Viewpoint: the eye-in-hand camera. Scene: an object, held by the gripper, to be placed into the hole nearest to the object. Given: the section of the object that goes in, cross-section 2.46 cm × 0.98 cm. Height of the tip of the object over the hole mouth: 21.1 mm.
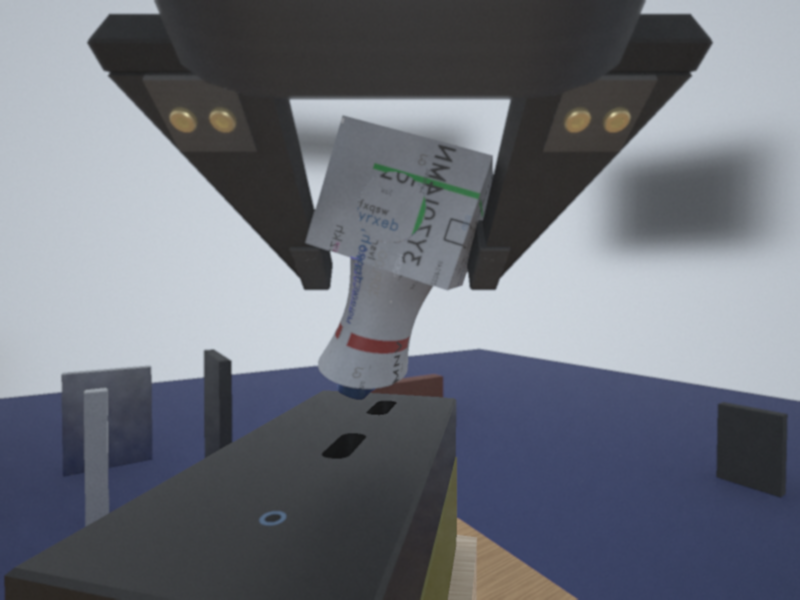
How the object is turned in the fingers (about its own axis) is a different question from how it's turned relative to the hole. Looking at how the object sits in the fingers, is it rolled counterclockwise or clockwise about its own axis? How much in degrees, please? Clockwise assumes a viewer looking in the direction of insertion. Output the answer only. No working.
Clockwise, 13°

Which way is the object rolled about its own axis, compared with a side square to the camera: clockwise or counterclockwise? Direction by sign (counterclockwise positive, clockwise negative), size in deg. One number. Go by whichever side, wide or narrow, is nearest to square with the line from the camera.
-13

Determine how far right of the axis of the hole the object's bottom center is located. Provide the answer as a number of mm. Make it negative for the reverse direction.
+5

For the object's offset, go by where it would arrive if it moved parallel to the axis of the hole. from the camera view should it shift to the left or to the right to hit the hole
to the left

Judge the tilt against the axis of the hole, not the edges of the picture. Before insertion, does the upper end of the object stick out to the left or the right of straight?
right

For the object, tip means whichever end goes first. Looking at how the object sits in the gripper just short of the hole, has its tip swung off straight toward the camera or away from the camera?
Its tip has swung 8° away from the camera.

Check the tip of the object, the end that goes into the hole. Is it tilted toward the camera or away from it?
Away from it

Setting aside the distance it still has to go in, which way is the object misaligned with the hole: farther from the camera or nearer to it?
Nearer

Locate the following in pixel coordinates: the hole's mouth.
[345, 444]

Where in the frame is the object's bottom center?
[358, 387]

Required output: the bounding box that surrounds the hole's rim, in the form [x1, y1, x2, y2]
[321, 432, 366, 459]

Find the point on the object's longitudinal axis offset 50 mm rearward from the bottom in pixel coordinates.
[403, 247]

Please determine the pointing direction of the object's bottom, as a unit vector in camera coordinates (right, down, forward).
[-0.31, 0.94, 0.12]

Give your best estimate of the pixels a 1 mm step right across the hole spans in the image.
2.9

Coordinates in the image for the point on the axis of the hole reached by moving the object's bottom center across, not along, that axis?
[345, 385]

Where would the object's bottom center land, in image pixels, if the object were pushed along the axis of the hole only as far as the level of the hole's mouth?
[358, 448]
